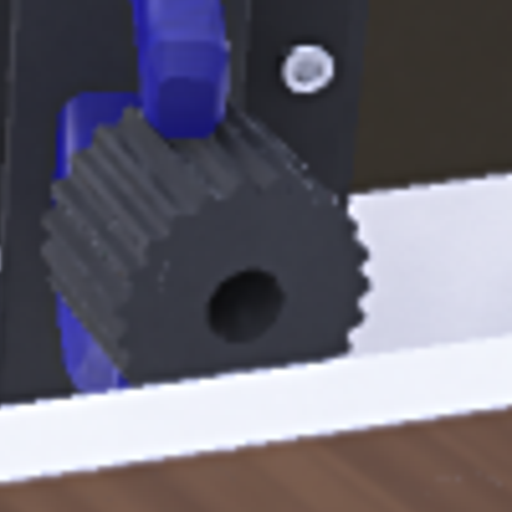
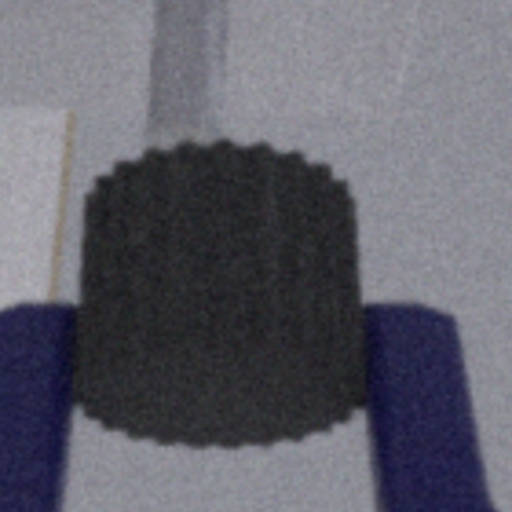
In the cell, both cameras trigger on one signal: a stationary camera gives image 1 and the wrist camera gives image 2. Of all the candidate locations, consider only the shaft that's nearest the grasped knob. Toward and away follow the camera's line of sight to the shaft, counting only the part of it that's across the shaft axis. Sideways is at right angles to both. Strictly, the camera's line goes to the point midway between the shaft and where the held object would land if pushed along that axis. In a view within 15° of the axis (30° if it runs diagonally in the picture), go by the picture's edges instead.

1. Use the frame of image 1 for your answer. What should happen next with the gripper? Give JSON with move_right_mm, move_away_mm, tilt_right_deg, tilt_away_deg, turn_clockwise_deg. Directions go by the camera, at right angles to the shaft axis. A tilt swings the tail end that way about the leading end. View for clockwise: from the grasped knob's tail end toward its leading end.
{"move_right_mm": -5.9, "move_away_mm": -0.3, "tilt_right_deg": -2, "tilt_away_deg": 1, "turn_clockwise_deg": 0}
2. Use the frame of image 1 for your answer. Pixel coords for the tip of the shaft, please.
(233, 408)
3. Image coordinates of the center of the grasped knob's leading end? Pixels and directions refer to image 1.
(245, 306)
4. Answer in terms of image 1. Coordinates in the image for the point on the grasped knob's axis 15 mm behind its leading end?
(169, 219)
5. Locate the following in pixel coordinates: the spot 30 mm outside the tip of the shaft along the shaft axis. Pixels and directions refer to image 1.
(81, 244)
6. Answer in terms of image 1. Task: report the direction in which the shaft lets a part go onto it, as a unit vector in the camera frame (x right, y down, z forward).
[0.39, 0.42, -0.82]
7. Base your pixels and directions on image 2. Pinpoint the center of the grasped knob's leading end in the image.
(219, 211)
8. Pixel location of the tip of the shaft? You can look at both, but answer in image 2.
(180, 144)
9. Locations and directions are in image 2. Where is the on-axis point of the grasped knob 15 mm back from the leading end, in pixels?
(219, 394)
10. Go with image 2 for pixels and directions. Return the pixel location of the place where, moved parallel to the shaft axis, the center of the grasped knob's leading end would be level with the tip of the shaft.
(224, 115)
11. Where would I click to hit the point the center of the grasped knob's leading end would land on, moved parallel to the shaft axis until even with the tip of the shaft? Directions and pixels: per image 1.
(293, 355)
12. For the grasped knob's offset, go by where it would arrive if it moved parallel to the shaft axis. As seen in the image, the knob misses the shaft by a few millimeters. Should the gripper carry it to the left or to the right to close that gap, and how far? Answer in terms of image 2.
To the left, 3.5 mm
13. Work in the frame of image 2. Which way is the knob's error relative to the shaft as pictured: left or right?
Right
